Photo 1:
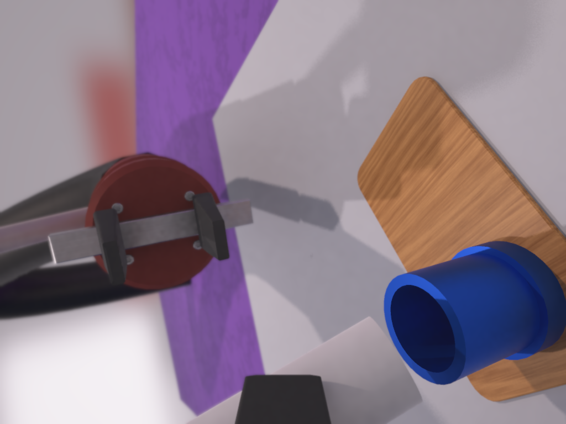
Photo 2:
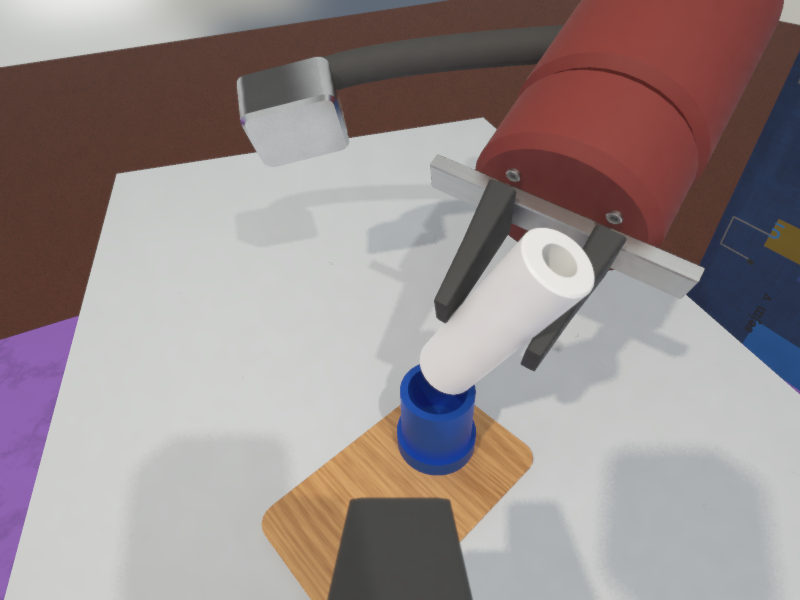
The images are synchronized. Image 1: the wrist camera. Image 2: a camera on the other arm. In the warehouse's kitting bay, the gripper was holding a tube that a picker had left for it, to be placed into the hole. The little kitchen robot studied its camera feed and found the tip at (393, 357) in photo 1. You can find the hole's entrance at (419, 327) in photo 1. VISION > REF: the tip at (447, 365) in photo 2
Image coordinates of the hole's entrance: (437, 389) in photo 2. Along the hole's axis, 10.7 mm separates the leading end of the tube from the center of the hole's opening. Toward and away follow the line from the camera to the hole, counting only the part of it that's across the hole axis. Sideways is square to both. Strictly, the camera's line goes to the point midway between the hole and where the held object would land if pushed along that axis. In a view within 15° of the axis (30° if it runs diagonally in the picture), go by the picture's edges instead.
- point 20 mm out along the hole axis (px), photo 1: (355, 351)
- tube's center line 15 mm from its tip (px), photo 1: (340, 389)
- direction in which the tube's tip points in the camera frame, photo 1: [0.87, -0.49, 0.06]
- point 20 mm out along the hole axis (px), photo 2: (439, 353)
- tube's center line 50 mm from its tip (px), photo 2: (523, 294)
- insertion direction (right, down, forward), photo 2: [0.03, 0.75, 0.66]
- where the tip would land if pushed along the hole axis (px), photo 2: (446, 384)
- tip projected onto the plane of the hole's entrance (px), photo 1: (426, 344)
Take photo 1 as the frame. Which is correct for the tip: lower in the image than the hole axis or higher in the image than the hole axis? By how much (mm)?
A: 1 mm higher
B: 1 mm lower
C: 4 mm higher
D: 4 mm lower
D
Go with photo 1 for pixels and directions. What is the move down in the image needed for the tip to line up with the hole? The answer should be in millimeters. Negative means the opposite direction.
-4
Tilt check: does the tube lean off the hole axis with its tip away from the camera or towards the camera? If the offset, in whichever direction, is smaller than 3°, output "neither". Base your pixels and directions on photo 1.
towards
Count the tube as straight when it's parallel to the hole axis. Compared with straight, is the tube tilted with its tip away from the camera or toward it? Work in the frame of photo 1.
It's tilted with its tip toward the camera.
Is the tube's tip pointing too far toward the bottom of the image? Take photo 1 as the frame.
No
